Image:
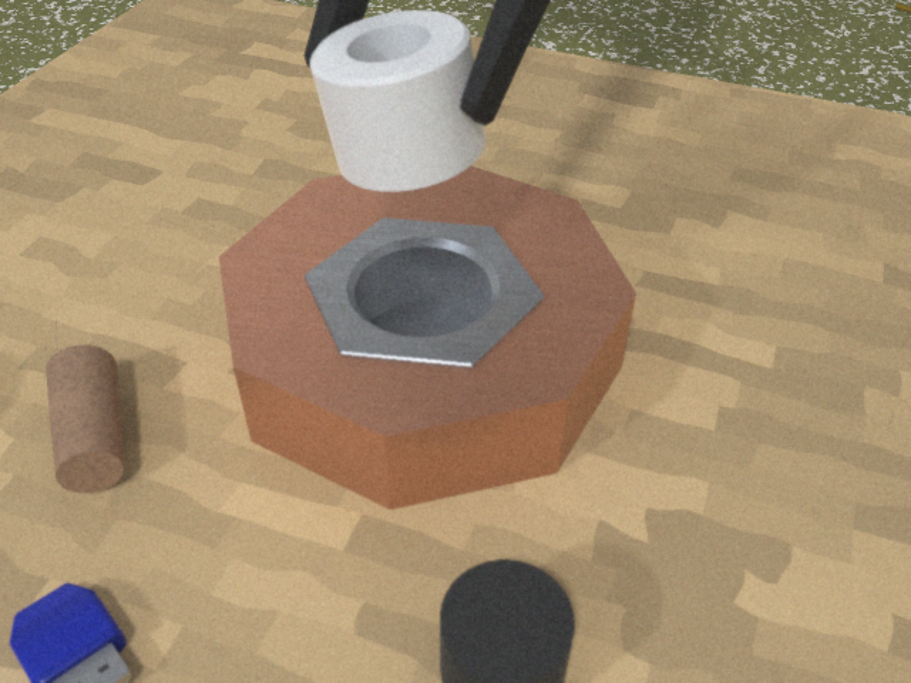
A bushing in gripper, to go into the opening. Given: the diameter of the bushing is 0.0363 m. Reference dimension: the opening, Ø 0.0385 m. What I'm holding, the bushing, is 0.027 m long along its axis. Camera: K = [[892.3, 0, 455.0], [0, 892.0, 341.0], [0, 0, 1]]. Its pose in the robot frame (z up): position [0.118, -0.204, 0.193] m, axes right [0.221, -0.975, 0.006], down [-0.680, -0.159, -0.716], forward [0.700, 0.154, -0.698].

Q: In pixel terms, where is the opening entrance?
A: (423, 284)
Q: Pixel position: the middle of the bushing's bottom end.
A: (411, 149)
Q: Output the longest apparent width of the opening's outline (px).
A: 138 px
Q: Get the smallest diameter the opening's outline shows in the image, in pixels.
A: 90 px
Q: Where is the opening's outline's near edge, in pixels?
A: (424, 331)
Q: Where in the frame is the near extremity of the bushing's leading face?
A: (411, 189)
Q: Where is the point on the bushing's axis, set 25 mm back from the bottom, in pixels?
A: (390, 51)
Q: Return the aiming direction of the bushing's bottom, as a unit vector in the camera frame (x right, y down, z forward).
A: [0.16, 0.73, 0.66]
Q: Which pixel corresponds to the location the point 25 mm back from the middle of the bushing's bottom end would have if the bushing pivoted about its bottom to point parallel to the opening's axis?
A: (408, 52)
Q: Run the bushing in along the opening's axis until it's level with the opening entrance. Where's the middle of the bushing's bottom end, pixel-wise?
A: (416, 287)
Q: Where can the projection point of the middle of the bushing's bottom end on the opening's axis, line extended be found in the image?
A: (419, 146)
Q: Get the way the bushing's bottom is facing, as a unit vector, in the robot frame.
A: [0.00, -0.17, -0.99]
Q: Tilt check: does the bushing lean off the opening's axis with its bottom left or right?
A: right
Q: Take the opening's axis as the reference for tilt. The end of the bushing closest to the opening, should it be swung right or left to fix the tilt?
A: It should be swung left.
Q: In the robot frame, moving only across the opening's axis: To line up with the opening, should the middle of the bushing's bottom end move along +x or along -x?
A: +x
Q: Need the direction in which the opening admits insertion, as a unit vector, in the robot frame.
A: [0.00, 0.00, -1.00]
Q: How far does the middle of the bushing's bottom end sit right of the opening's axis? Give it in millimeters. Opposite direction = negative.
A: -2.0
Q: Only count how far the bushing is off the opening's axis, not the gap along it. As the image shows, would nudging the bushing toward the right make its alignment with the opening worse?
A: No
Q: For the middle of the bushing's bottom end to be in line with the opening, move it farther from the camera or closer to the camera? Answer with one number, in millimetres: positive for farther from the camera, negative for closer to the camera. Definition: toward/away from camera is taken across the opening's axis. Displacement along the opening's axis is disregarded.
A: 1.3
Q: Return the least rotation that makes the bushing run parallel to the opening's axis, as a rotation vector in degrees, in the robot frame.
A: [10, 0, 0]
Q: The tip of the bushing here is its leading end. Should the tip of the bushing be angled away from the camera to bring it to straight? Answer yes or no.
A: yes
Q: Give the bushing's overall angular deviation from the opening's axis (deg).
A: 9.6°
